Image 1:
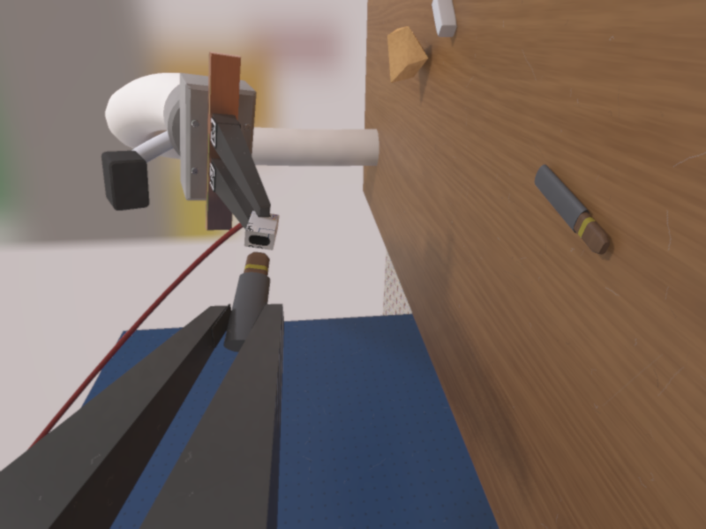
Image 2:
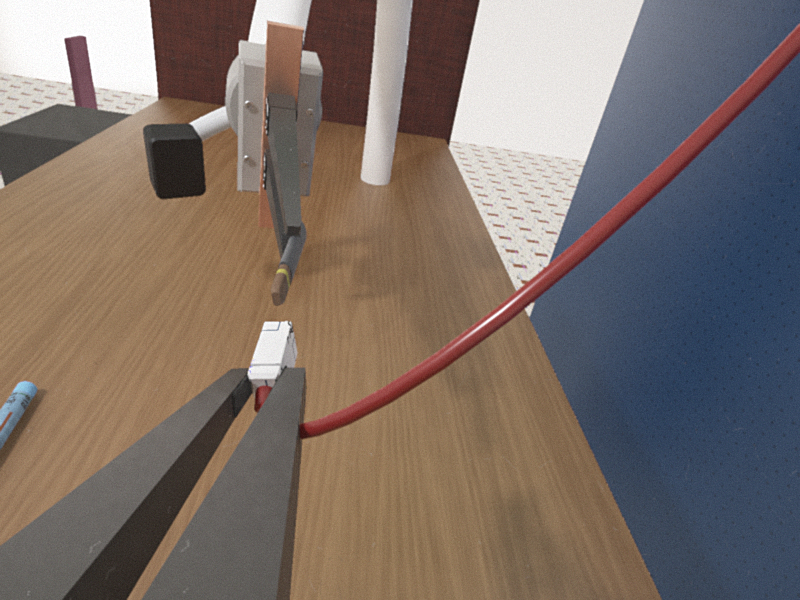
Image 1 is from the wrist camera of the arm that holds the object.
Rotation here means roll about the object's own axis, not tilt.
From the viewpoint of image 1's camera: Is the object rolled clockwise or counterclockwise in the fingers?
clockwise
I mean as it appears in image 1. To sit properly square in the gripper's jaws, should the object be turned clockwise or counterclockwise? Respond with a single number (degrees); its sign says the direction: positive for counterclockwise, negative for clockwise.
+14
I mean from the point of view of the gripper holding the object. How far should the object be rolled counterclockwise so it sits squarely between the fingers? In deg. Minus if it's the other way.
+14
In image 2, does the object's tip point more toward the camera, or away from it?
toward
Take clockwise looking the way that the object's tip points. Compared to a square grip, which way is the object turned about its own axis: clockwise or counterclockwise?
clockwise
